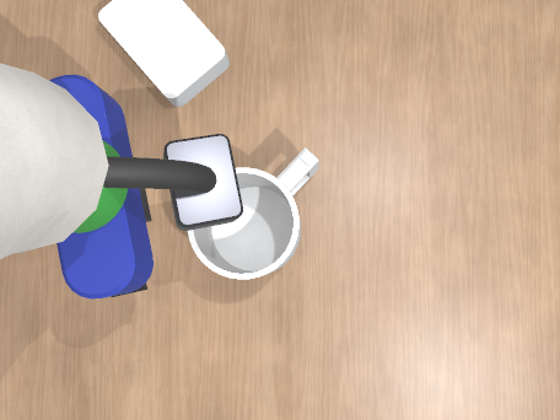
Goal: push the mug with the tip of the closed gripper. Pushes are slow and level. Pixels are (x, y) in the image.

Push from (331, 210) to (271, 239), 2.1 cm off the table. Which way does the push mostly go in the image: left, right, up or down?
left

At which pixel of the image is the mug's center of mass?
(256, 219)

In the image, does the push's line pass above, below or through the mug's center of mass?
Below it

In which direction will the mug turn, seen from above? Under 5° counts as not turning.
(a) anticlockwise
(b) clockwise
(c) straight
b
